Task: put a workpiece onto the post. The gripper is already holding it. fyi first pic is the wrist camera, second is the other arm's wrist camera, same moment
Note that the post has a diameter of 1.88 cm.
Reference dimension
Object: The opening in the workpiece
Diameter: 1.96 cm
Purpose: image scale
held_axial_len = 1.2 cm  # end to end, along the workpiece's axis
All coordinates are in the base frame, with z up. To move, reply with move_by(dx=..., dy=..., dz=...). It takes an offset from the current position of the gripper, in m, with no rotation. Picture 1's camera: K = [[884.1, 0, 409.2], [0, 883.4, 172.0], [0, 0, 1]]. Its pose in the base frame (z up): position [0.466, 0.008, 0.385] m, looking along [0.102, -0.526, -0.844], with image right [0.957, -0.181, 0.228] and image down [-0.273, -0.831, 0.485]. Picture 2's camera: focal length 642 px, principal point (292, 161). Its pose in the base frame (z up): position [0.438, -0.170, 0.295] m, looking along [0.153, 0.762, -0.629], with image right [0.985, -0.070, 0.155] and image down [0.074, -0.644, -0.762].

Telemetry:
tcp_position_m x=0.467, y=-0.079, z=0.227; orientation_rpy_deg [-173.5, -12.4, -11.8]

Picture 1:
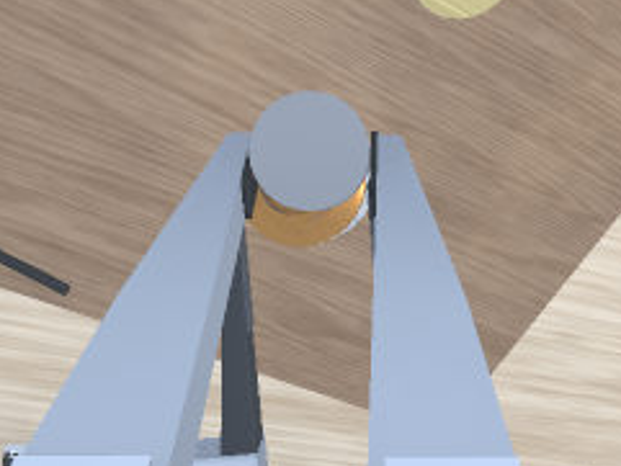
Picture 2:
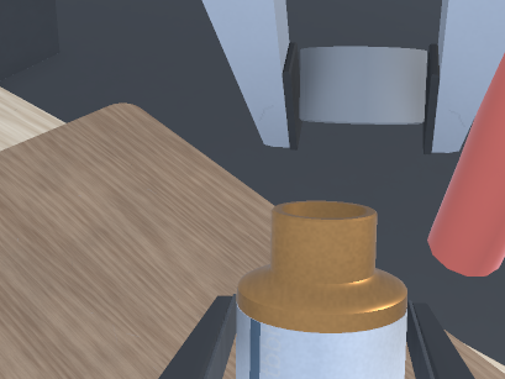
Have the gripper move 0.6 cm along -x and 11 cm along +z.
move_by(dx=-0.006, dy=0.000, dz=0.110)
